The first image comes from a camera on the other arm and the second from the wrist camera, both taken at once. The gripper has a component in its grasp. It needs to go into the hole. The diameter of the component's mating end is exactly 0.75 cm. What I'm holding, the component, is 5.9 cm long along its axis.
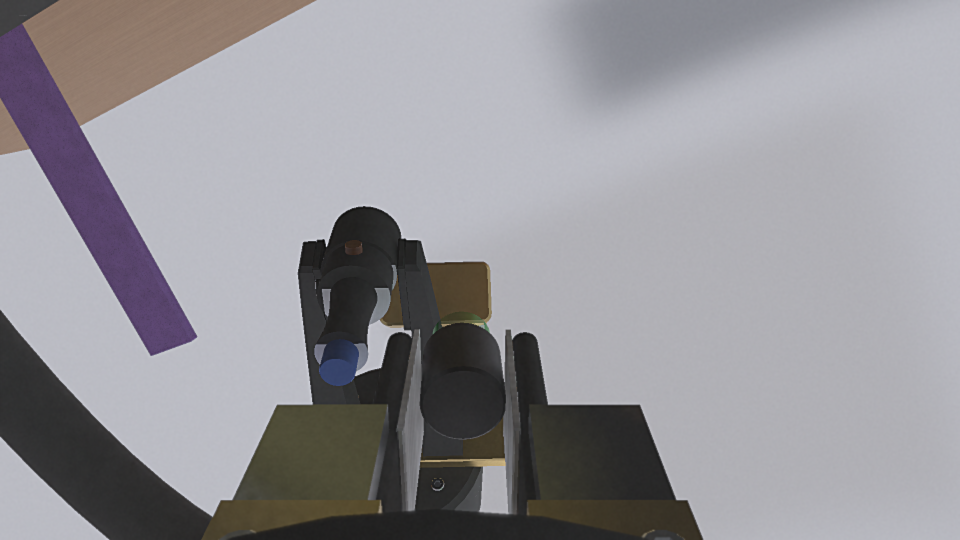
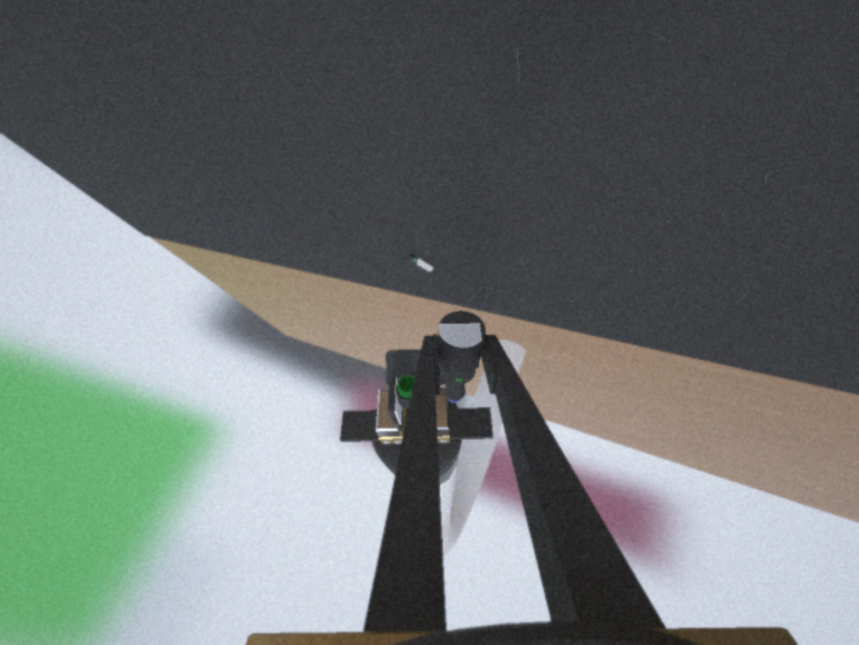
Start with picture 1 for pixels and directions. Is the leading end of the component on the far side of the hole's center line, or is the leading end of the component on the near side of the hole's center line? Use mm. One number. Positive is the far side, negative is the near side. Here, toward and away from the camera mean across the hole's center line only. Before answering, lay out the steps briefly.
Leading end at (337, 372), hole at (461, 336)
Gap along the axis ≈ 1.4 mm
Pushed straight in, it lands at (336, 376)
Its miss has a component of 54.8 px to the far side
Scale that way ≈ 4.31 px/mm
Offset = 54.8 / 4.31 = 12.7 mm
Answer: +12.7
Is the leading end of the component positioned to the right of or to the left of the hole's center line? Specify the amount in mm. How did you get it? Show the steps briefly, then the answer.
Leading end at (337, 372), hole at (461, 336)
Gap along the axis ≈ 1.4 mm
Pushed straight in, it lands at (336, 376)
Its miss has a component of 118.5 px left
Scale that way ≈ 4.98 px/mm
Offset = 118.5 / 4.98 = 23.8 mm
Answer: Left, 23.8 mm
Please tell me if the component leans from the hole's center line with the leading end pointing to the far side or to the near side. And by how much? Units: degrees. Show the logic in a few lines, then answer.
Leading end at (337, 372)
50 mm back along its center line: (363, 253)
If it were straight, that would be at (365, 275)
The difference has a component of 22.1 px to the near side
At about 3.4 px/mm, that's 22.1 / 3.4 = 6.5 mm
Its back end leans asin(6.5 / 50) = 7° that way, so its leading end points to the far side
Answer: Far side, 7°
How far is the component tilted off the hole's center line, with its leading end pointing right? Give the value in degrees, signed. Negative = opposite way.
+1
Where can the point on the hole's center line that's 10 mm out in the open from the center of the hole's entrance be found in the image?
(460, 314)
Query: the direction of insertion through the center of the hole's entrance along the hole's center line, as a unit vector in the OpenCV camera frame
[0.03, 0.40, -0.92]
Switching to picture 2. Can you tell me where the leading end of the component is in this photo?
(454, 396)
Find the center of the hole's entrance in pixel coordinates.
(407, 383)
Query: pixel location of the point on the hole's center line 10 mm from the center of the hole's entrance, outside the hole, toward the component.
(406, 376)
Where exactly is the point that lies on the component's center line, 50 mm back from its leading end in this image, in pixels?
(460, 341)
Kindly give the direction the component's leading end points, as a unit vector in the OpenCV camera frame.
[0.01, 0.62, 0.78]
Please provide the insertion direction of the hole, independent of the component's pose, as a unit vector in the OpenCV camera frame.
[0.01, 0.51, 0.86]
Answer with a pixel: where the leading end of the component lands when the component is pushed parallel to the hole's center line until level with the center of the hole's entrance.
(453, 397)
